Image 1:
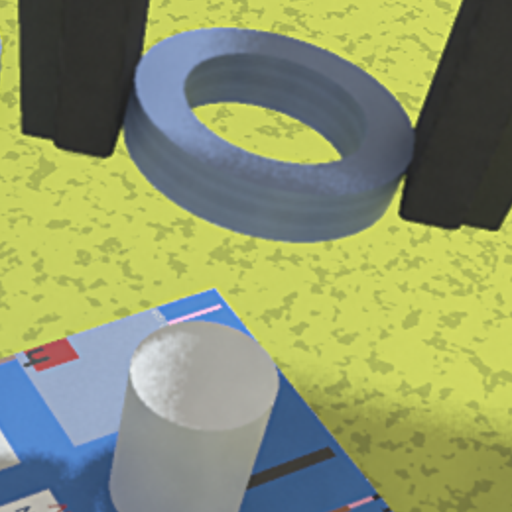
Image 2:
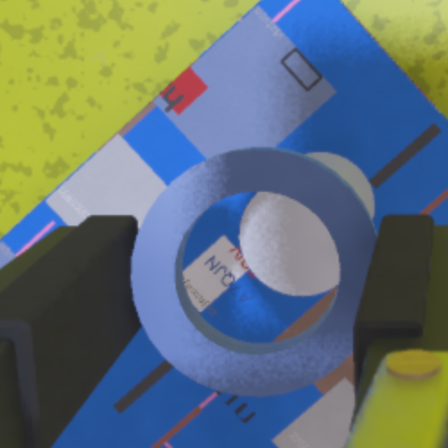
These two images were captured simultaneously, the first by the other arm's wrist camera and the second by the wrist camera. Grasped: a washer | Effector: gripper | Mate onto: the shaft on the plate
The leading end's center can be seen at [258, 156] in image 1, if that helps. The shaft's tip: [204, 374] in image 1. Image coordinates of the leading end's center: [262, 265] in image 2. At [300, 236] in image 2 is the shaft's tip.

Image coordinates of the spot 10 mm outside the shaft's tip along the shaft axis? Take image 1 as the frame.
[218, 315]
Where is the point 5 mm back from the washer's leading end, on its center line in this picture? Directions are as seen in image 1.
[273, 114]
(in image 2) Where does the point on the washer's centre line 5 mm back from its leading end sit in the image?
[258, 272]
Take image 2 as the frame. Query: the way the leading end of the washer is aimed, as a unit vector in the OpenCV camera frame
[-0.07, -0.03, 1.00]
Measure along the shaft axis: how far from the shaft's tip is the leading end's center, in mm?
30.1 mm
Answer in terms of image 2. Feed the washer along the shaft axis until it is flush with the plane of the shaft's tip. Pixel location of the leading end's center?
[298, 214]
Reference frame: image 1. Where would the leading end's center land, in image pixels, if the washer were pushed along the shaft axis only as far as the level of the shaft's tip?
[208, 354]
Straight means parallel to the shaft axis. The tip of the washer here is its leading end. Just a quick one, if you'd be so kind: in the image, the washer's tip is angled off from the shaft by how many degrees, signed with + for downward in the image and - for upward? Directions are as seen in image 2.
+6°
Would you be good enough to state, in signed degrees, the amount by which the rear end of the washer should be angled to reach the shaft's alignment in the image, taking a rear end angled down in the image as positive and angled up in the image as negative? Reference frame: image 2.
+6°
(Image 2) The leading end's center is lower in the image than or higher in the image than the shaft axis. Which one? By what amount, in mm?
Higher, 3.6 mm
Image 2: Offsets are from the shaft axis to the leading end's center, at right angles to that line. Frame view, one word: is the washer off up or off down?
up
